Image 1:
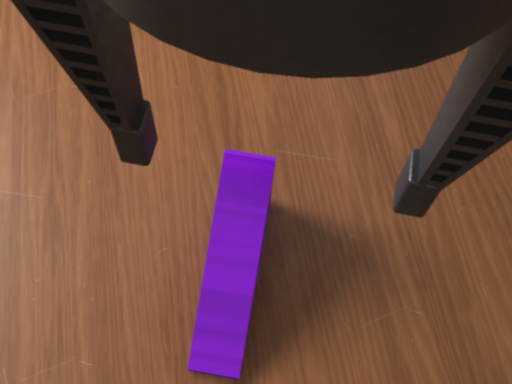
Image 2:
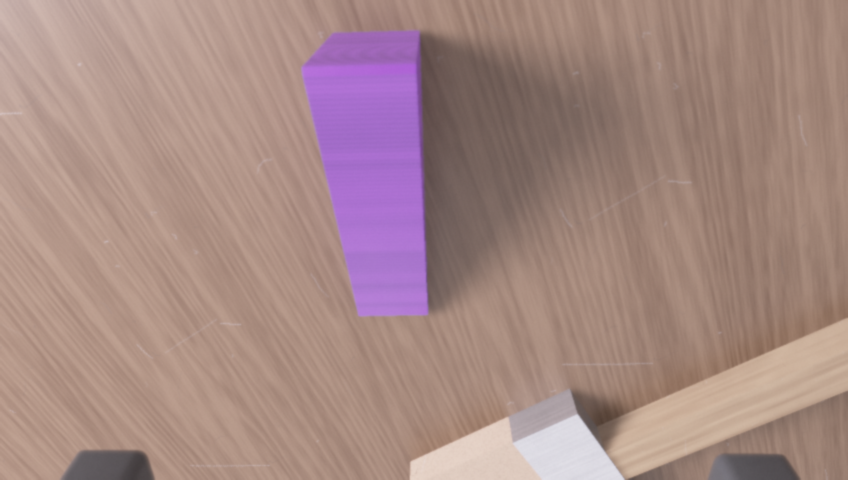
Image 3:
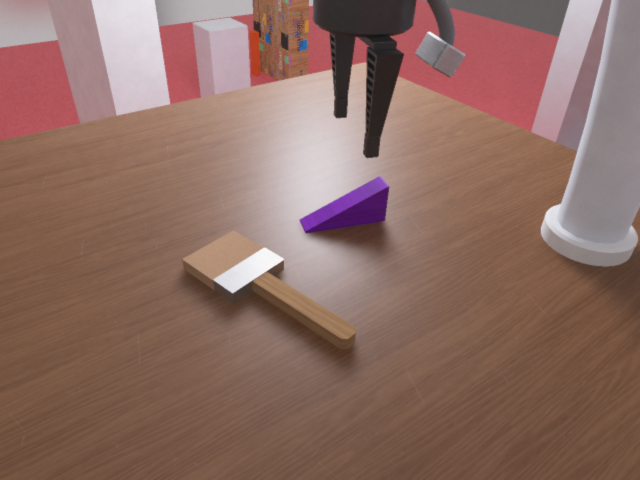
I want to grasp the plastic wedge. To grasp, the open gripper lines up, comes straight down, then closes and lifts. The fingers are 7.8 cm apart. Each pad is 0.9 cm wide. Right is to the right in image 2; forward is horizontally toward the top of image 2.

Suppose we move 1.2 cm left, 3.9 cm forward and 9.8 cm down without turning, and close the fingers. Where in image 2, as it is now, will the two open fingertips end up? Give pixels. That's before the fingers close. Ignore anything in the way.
(234, 61) and (536, 60)

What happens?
It's held firmly, and lifts cleanly.
